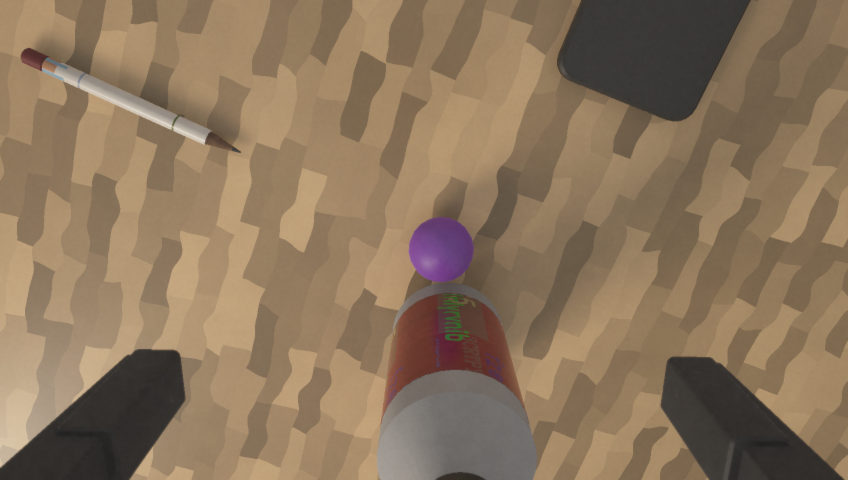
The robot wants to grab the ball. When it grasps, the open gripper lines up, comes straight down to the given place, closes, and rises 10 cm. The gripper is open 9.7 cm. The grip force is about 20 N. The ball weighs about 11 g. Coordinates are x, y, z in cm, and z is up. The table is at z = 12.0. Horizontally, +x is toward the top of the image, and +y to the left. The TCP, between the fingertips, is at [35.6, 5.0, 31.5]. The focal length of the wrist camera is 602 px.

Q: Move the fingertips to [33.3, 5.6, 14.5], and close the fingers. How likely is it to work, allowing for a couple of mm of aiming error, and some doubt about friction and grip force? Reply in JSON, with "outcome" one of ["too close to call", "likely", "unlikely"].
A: {"outcome": "too close to call"}

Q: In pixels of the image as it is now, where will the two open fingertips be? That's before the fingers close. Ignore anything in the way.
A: [311, 240] and [512, 243]

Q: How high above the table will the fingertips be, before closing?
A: 2.5 cm

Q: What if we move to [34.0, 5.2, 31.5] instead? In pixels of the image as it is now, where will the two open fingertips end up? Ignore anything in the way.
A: [183, 444] and [644, 450]

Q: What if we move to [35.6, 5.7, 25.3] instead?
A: [240, 271] and [562, 276]

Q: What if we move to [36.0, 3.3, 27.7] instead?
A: [304, 287] and [676, 292]
